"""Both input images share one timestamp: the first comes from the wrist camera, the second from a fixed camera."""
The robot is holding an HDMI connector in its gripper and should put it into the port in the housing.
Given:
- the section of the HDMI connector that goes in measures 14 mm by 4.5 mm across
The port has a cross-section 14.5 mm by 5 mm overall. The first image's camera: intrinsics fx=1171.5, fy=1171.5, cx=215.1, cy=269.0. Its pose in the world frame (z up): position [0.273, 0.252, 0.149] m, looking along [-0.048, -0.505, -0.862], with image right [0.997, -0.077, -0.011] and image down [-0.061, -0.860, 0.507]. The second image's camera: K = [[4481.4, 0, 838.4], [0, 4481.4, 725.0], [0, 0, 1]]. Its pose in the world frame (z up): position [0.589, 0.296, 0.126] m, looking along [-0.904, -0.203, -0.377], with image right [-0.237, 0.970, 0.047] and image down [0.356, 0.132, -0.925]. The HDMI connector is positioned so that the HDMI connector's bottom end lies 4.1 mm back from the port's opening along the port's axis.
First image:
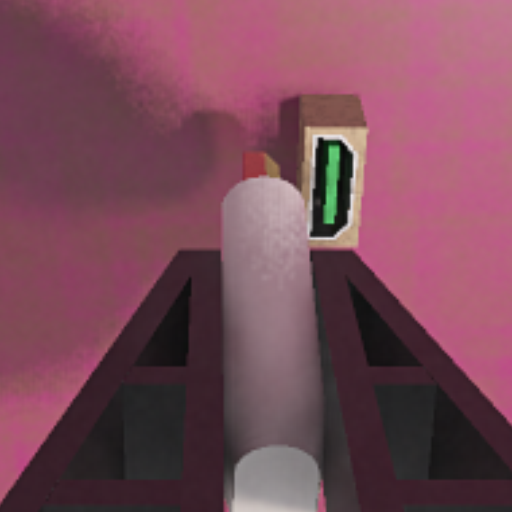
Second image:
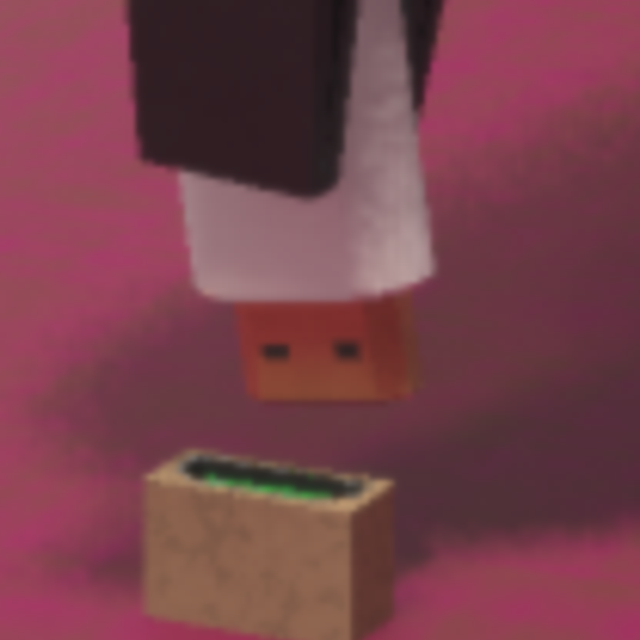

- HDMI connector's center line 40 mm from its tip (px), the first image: (271, 425)
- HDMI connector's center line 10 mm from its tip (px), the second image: (313, 272)
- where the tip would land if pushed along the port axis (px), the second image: (330, 445)
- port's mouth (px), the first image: (332, 188)
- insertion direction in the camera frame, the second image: [-0.05, 0.92, 0.38]
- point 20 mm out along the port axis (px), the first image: (345, 265)
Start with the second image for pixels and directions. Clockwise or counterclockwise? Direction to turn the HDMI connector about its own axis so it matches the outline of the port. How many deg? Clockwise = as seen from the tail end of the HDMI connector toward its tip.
clockwise, 1 degree
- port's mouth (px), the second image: (269, 480)
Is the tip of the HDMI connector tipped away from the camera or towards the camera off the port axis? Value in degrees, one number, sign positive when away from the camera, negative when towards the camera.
-3
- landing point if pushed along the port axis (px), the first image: (259, 182)
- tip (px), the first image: (259, 197)
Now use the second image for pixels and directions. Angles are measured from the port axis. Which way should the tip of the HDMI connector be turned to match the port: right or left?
Left
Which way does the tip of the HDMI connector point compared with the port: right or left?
Right
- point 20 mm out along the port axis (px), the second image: (268, 228)
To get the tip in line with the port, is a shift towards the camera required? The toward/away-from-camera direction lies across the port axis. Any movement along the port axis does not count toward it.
yes
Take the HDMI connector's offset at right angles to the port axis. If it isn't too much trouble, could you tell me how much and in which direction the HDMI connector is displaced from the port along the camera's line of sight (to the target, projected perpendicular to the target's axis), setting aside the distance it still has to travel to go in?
8.4 mm away from the camera
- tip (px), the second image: (330, 396)
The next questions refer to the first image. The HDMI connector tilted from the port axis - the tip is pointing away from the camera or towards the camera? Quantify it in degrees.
towards, 8 degrees
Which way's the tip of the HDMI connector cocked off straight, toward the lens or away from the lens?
Toward
